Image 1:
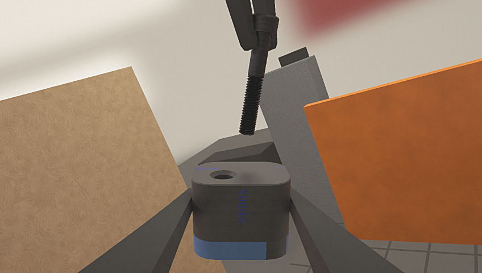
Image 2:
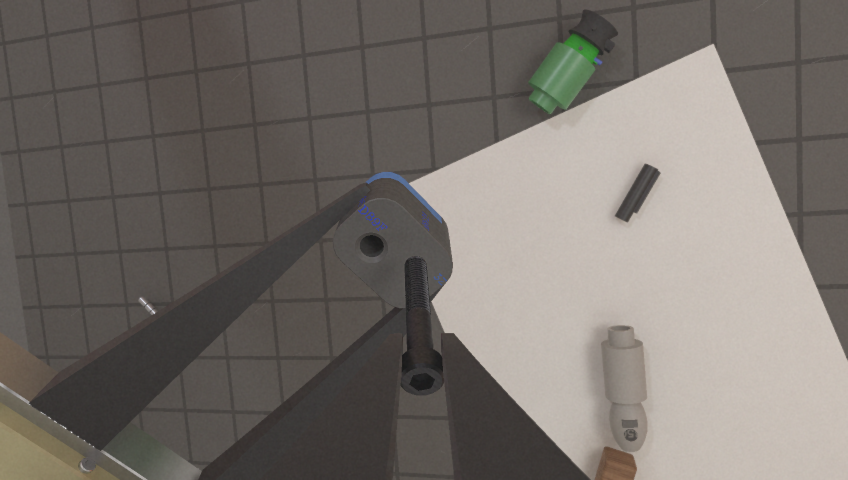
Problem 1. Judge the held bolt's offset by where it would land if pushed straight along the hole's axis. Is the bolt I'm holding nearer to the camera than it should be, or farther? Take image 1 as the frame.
It's farther than it should be.
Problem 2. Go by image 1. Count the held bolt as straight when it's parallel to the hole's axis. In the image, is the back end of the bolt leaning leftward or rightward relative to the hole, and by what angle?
Rightward, 8.5°
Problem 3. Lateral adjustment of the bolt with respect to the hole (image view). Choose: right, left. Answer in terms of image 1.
Left
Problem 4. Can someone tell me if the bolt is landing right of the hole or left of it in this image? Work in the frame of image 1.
It's landing right of it.
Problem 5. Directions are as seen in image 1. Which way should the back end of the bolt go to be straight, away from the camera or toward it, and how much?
Away from the camera, 5.3 degrees.
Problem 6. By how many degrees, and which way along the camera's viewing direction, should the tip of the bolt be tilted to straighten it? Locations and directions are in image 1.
5.3° toward the camera
